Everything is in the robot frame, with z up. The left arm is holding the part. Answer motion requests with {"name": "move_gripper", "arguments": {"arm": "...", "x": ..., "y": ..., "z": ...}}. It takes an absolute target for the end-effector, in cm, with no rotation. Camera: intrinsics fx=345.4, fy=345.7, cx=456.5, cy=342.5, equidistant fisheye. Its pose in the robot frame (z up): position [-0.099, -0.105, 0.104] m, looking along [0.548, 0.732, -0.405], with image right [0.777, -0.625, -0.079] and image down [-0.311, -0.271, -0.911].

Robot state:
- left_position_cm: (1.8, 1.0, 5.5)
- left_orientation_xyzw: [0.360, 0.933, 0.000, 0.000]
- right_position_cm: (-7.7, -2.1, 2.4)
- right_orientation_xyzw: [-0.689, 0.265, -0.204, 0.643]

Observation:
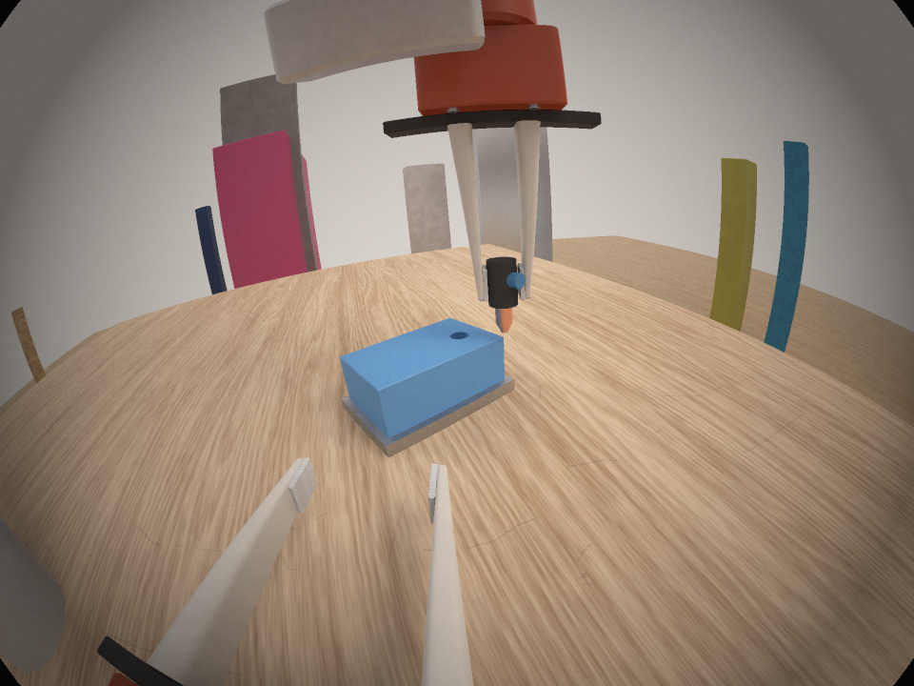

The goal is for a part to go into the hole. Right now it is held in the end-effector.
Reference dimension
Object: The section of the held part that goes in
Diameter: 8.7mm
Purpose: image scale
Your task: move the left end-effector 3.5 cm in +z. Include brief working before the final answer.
Now at (1.8, 1.0, 5.5)
Move by (0.0, 0.0, 3.5)
x: 1.8 + 0.0 = 1.8
y: 1.0 + 0.0 = 1.0
z: 5.5 + 3.5 = 9.0
Answer: {"name": "move_gripper", "arguments": {"arm": "left", "x": 1.8, "y": 1.0, "z": 9.0}}

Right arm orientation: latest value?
[-0.689, 0.265, -0.204, 0.643]
